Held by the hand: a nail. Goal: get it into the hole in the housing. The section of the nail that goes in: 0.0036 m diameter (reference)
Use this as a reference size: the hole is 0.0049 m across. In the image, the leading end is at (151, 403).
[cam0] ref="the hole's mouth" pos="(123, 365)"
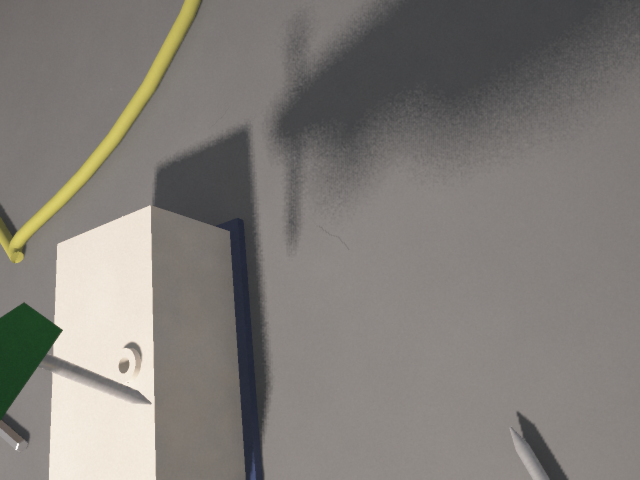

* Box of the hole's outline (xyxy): [118, 356, 129, 373]
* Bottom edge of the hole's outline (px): (123, 373)
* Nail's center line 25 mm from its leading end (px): (67, 369)
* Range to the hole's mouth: 18.6 cm
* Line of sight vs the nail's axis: 57.7°
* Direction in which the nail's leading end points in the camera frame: [0.61, 0.50, 0.62]
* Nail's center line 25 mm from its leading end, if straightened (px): (65, 406)
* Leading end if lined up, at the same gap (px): (99, 364)
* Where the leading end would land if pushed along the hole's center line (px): (175, 403)

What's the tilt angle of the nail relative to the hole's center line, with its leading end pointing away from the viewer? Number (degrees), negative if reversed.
-7.9

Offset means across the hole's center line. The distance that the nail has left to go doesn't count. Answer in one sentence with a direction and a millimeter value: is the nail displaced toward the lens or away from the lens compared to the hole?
It is displaced 22.6 mm toward the lens.

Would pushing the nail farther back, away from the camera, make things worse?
No

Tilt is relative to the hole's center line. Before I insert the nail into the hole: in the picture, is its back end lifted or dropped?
Lifted

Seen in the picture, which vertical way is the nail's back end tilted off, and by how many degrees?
Up, 19.2°

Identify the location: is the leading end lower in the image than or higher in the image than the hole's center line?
Lower
